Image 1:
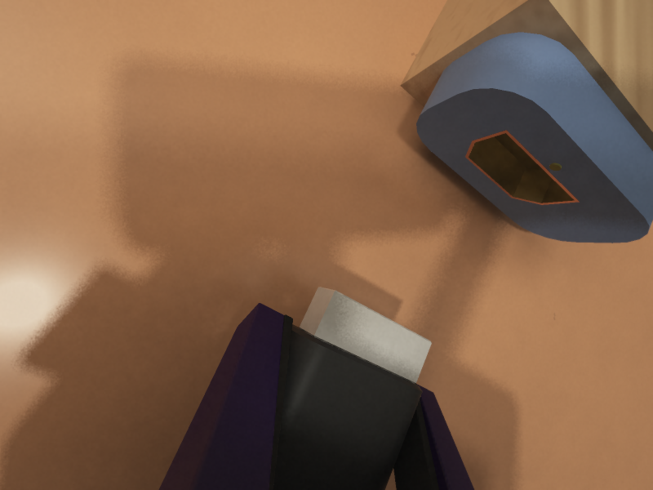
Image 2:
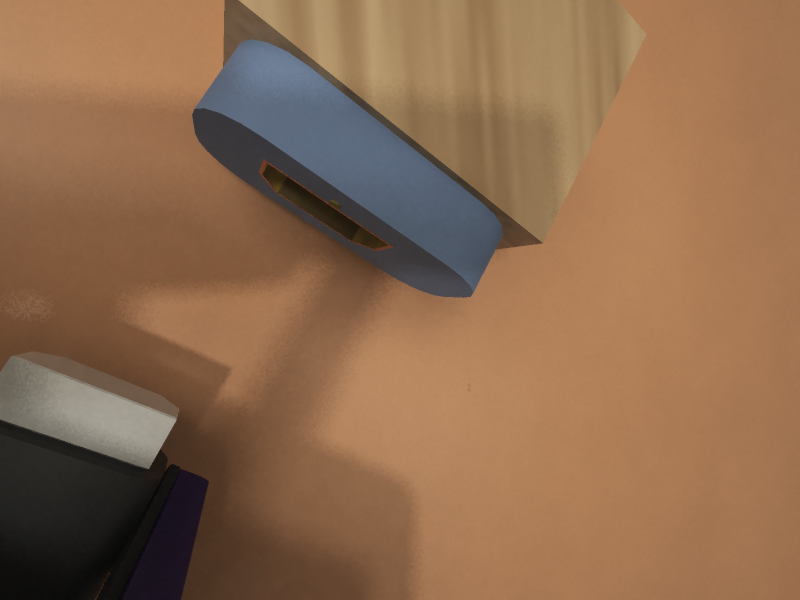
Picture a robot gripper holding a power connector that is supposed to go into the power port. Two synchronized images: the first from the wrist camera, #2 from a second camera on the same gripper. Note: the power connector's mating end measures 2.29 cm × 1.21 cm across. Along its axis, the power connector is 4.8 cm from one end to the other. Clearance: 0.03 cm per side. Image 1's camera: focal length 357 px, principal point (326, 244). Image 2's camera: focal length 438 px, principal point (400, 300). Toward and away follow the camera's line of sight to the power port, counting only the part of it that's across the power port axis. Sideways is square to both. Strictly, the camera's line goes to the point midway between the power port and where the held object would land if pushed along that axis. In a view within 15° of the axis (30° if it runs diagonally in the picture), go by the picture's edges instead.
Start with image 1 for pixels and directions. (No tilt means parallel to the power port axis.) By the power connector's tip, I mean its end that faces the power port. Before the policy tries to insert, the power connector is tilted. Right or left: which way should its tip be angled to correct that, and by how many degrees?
Right, 3 degrees
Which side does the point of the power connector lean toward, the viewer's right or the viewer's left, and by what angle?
The viewer's left, 3°
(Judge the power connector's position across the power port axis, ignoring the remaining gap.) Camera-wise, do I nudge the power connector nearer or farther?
farther
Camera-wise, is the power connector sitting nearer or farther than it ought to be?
nearer
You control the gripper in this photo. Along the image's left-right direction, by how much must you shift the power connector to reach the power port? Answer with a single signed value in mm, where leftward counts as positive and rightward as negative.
-13.9 mm
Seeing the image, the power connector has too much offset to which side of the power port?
The left
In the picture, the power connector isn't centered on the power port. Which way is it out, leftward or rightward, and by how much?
Leftward, 13.9 mm
